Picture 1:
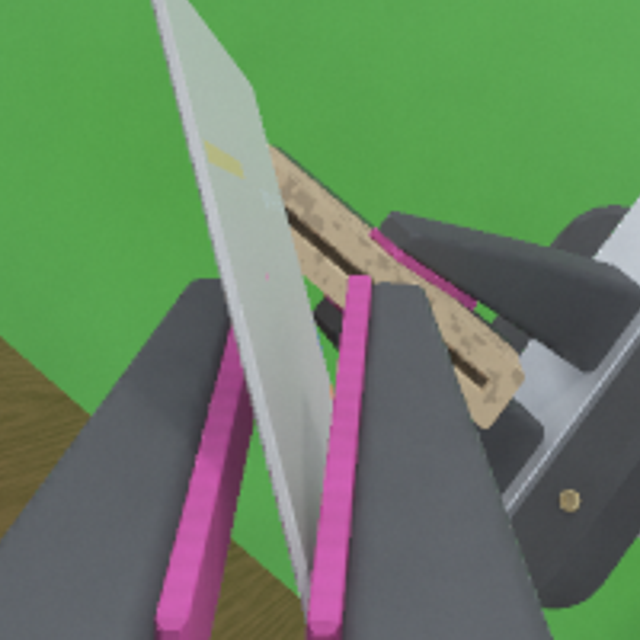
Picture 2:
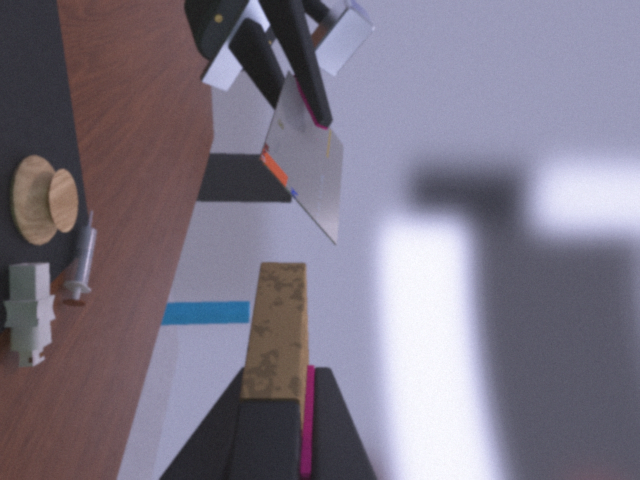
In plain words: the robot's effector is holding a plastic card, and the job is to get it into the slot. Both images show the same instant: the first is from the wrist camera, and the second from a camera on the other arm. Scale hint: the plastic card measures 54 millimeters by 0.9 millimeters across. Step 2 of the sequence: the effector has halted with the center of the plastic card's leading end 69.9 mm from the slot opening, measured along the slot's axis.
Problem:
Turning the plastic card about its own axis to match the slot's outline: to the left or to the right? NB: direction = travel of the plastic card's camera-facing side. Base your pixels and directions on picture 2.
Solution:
right

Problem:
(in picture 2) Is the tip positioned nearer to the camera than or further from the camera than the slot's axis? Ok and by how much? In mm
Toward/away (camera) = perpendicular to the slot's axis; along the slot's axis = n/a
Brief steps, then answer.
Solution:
Tip at (300, 205), slot at (289, 340)
Gap along the axis ≈ 69.9 mm
Pushed straight in, it lands at (290, 346)
Its miss has a component of 6.7 px further from the camera
Scale that way ≈ 1.97 px/mm
Offset = 6.7 / 1.97 = 3.4 mm
=> 3.4 mm further

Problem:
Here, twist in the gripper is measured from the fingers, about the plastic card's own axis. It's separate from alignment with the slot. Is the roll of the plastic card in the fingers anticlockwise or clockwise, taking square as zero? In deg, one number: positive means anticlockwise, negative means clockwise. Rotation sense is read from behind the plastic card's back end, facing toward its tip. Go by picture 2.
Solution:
18

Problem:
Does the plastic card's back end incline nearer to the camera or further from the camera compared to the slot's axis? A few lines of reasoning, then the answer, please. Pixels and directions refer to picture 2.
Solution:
Tip at (300, 205)
50 mm back along its center line: (311, 143)
If it were straight, that would be at (305, 145)
The difference has a component of 2.8 px nearer to the camera
At about 1.76 px/mm, that's 2.8 / 1.76 = 1.6 mm
Its back end leans asin(1.6 / 50) = 2° that way, so its tip points further from the camera
=> nearer
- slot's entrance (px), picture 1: (361, 280)
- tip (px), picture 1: (303, 295)
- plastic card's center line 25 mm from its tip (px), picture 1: (293, 304)
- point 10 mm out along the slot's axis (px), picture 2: (291, 313)
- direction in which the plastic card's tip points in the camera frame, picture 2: [-0.08, 0.68, -0.73]
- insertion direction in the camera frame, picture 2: [-0.01, 0.67, -0.75]
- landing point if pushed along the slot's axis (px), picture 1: (347, 265)

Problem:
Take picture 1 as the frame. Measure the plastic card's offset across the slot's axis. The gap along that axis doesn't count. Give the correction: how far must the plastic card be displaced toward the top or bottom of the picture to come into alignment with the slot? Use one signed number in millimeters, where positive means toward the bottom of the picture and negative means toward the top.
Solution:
+2.4 mm

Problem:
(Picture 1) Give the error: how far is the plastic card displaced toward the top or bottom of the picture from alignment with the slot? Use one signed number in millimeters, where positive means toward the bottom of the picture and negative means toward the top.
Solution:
-2.4 mm

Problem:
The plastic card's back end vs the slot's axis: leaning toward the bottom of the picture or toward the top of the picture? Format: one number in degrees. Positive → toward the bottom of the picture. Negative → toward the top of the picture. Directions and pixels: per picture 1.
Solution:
-2

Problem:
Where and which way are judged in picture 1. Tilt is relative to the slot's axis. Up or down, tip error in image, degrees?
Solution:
Down 2°
